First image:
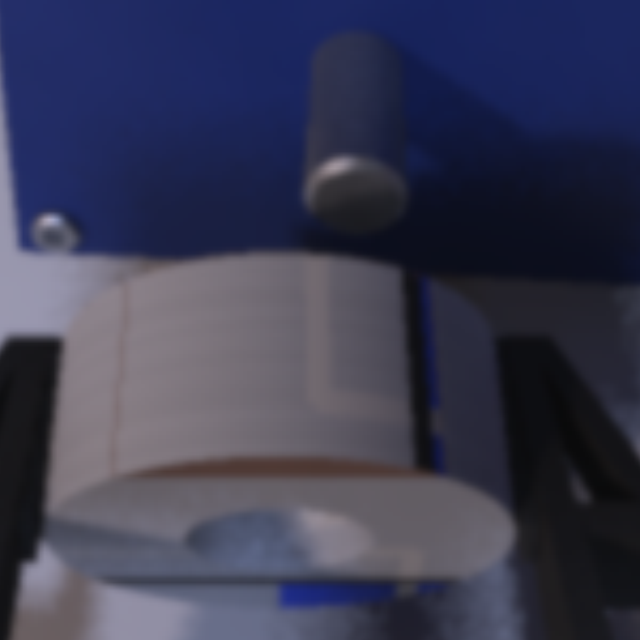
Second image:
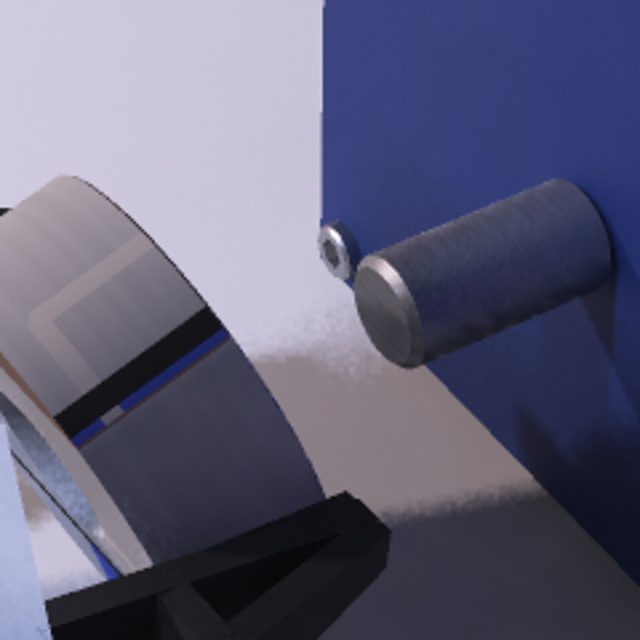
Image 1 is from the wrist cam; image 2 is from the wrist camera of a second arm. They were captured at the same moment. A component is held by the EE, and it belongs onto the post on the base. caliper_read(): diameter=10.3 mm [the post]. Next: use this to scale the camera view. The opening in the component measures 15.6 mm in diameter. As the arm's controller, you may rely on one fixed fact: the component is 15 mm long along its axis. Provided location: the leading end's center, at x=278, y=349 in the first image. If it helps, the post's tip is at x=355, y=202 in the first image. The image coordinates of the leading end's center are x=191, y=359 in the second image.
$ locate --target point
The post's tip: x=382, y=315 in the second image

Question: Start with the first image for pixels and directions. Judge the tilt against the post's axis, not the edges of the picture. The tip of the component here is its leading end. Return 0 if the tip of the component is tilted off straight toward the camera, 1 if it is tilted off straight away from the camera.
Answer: 0

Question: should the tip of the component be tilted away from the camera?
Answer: yes

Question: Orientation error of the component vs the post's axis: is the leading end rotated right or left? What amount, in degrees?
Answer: 4° left

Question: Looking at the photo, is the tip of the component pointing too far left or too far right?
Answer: It's pointing too far left.

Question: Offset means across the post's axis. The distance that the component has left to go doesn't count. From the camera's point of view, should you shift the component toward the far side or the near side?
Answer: The near side

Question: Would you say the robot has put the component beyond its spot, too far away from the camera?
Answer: Yes
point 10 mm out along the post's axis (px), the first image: x=355, y=285
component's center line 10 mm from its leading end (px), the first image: x=278, y=470
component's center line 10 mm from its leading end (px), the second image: x=97, y=427
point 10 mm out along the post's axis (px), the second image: x=280, y=358
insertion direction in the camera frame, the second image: [0.89, -0.37, 0.27]
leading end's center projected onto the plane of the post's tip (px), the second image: x=337, y=298
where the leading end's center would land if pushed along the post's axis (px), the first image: x=287, y=221

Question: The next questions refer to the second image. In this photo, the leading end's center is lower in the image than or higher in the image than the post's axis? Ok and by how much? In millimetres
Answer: 2.8 mm higher

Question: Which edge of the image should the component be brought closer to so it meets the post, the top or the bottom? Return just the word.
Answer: bottom
